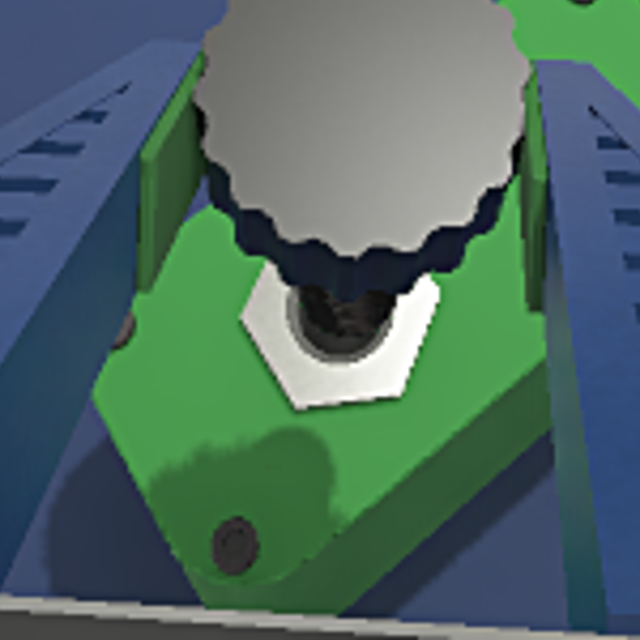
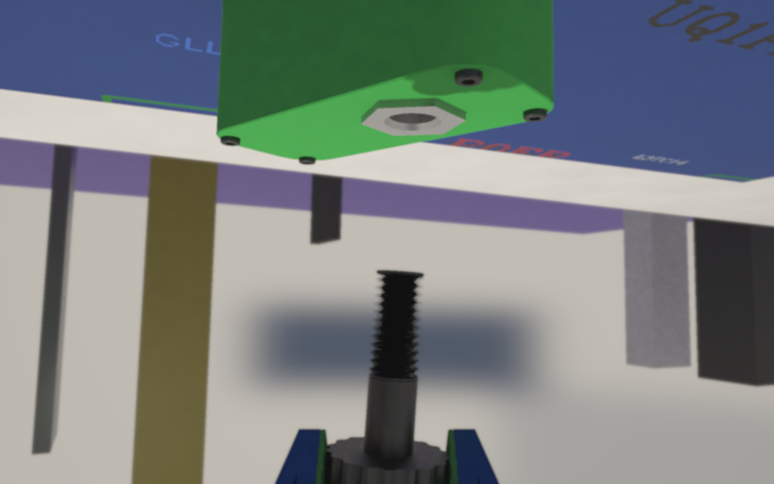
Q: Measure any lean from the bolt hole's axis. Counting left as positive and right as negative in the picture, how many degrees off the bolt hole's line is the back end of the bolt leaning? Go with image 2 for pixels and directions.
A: 3°
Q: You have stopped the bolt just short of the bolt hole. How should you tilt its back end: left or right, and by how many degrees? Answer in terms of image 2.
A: Right, 3°
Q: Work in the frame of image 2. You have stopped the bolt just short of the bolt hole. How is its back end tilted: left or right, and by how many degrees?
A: Left, 3°
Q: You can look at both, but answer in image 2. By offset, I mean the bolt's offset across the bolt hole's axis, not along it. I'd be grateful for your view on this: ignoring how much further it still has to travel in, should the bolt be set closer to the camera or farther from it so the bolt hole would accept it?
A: farther
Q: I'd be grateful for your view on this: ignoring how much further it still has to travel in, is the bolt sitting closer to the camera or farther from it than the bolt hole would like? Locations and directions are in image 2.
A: closer
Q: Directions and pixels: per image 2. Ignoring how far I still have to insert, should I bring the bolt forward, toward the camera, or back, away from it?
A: I should bring it back.
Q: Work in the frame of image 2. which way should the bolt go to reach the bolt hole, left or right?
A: right
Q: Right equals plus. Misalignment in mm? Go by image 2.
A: -2.1 mm
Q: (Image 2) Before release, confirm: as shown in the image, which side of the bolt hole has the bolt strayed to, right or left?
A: Left
